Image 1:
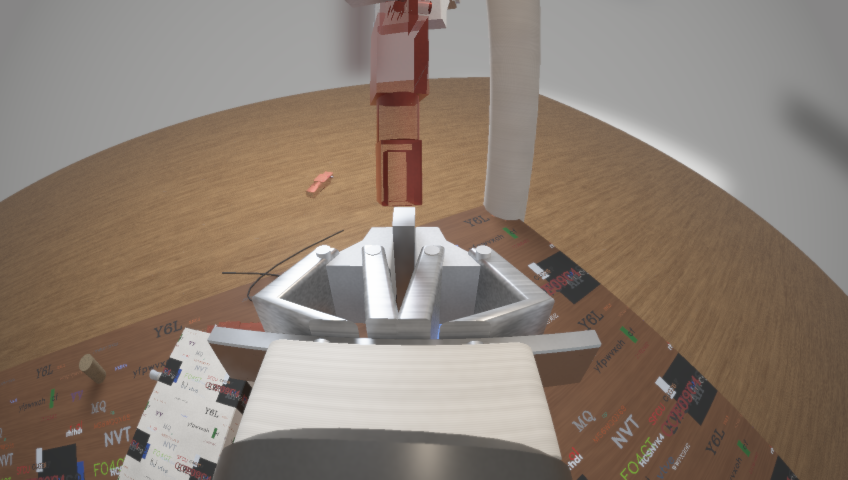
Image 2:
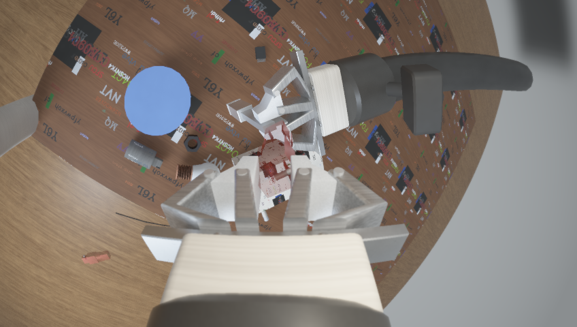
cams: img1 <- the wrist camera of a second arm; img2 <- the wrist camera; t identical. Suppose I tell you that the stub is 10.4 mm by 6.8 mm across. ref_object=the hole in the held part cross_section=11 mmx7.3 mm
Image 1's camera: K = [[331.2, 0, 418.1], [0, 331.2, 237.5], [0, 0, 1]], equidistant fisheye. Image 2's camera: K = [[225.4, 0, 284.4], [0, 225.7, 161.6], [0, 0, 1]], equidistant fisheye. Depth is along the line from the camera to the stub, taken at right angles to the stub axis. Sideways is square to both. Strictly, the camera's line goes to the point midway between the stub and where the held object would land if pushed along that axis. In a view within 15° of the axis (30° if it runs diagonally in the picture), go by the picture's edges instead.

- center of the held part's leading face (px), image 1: x=398, y=203
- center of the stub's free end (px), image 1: x=404, y=216
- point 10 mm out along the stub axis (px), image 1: x=403, y=188
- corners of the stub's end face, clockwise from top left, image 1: x=394, y=207, x=414, y=207, x=414, y=226, x=392, y=226
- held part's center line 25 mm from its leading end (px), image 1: x=397, y=119
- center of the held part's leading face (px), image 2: x=277, y=130
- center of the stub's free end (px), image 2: x=269, y=127
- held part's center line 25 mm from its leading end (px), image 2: x=276, y=145
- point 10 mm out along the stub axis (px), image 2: x=275, y=131
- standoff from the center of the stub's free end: 0.0069 m
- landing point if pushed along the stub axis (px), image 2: x=273, y=128
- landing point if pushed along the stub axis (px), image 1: x=398, y=222
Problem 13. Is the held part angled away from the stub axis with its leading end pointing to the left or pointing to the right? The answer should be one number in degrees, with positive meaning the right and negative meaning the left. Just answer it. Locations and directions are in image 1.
-1
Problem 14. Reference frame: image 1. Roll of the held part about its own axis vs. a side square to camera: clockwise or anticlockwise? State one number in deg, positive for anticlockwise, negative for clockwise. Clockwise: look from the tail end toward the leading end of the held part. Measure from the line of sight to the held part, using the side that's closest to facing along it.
10
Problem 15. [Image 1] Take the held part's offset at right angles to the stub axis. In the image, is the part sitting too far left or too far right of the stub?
Left
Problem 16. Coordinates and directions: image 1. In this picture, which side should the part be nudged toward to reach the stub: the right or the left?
It should be nudged toward the right.
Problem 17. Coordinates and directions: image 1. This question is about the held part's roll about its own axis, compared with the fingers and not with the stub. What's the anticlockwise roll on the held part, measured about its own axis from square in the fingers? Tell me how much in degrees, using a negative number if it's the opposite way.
28
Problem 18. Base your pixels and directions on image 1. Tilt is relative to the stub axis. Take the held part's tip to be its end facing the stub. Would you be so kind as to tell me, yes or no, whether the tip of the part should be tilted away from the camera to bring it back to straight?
Yes
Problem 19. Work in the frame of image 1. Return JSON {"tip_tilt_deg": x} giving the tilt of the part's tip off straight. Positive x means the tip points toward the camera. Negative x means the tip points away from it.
{"tip_tilt_deg": 26}
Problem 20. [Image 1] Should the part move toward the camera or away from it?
away
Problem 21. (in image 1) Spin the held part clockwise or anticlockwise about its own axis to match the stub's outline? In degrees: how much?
clockwise, 14 degrees
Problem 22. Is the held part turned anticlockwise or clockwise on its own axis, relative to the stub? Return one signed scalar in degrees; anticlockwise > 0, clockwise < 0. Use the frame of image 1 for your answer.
14
